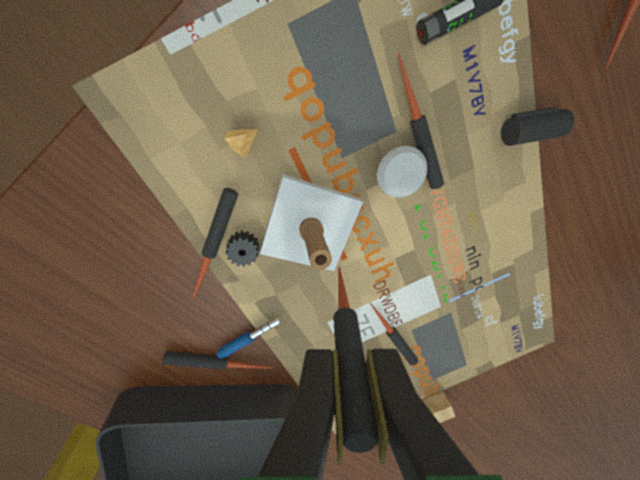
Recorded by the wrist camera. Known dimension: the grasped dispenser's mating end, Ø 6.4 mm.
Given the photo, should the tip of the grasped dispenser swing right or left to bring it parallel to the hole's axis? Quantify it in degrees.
8° left
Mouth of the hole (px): (320, 259)
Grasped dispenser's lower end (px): (339, 267)
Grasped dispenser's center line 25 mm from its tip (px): (342, 293)
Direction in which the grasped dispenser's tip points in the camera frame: [0.00, -0.44, 0.90]
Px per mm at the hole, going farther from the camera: 1.4
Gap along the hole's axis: 11.6 mm
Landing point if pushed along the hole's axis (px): (335, 257)
